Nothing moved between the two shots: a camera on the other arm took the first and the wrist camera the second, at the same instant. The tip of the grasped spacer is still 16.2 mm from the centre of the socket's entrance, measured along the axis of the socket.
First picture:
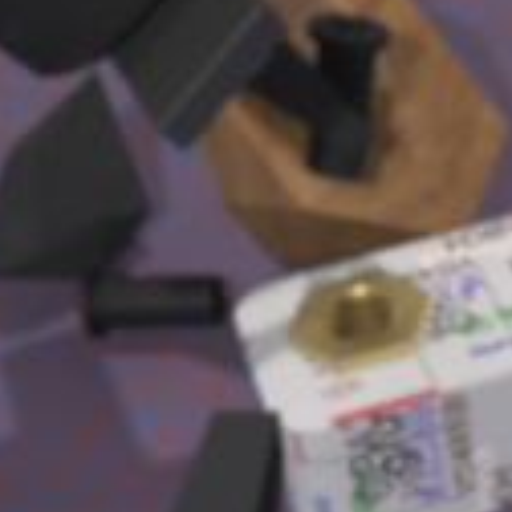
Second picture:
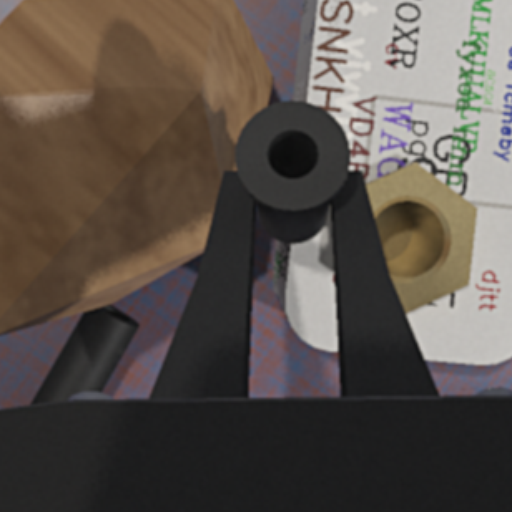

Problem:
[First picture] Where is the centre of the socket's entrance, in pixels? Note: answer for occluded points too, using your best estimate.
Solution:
(359, 312)
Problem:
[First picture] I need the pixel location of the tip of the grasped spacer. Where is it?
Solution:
(335, 168)
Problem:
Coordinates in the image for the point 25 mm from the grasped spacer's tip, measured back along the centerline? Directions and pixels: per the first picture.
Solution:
(348, 35)
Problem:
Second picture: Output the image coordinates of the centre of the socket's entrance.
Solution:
(408, 239)
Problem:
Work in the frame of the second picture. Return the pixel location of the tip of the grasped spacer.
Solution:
(293, 209)
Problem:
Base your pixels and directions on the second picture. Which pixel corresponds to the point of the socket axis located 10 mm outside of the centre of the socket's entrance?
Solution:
(421, 244)
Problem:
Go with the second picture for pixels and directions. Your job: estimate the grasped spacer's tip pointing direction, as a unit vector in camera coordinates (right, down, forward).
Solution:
[-0.01, 0.31, 0.95]
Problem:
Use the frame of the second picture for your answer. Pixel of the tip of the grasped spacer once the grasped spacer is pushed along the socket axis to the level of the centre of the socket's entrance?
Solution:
(284, 205)
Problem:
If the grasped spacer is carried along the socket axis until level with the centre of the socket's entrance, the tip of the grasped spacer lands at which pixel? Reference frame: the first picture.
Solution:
(349, 241)
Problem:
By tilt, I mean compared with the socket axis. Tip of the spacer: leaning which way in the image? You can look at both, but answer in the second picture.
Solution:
Right
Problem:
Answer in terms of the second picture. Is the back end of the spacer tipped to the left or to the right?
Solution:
left
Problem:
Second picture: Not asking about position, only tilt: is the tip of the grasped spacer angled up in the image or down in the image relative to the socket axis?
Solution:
Down
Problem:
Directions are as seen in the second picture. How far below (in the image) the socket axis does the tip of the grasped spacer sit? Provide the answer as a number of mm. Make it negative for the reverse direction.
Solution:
-6
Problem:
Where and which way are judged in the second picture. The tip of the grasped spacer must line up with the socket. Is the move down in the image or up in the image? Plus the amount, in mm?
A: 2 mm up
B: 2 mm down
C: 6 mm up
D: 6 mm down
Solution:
D
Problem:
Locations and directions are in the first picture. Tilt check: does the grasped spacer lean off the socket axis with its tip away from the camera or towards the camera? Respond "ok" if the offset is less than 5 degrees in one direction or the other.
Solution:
Towards
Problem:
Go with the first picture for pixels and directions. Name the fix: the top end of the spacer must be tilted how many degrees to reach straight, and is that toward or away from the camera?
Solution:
9 degrees toward the camera
